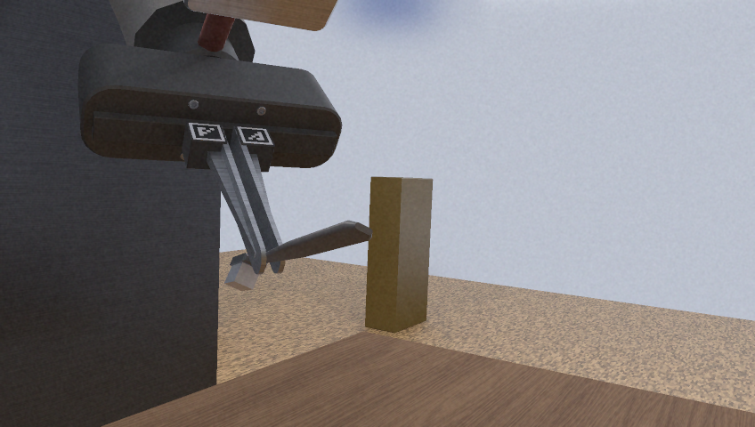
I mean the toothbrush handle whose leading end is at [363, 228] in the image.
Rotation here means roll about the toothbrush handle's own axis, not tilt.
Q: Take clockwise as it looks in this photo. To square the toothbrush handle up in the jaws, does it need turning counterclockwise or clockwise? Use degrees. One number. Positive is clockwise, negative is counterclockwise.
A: -26

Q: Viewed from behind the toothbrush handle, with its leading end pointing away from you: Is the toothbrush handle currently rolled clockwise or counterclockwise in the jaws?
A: Counterclockwise

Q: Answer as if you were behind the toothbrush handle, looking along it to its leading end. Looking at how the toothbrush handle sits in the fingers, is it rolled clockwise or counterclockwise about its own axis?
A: Counterclockwise
